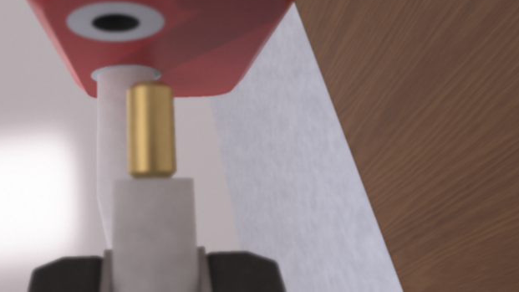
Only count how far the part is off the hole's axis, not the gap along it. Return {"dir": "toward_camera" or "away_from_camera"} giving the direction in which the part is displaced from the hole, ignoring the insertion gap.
{"dir": "away_from_camera"}
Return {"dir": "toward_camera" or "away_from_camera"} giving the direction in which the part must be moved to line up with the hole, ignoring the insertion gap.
{"dir": "toward_camera"}
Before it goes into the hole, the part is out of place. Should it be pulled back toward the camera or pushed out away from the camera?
Pulled back
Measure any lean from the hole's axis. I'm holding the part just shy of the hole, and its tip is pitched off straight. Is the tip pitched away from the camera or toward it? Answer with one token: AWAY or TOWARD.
TOWARD
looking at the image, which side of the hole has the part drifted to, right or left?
right
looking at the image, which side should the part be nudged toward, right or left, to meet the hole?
left
